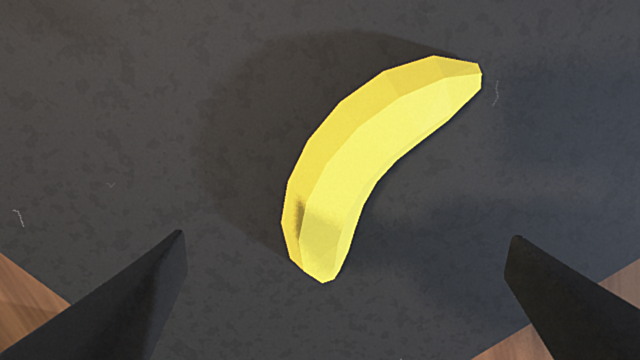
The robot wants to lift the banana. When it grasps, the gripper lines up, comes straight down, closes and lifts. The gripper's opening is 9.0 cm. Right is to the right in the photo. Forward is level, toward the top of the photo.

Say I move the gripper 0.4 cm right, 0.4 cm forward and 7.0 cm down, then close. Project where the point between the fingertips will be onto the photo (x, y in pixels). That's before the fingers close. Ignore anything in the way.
(345, 156)

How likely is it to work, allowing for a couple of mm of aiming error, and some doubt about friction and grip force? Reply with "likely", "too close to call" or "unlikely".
too close to call

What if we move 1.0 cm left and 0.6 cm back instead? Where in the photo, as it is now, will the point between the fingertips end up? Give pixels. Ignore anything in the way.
(313, 271)

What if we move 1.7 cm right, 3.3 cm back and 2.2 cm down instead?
(389, 298)
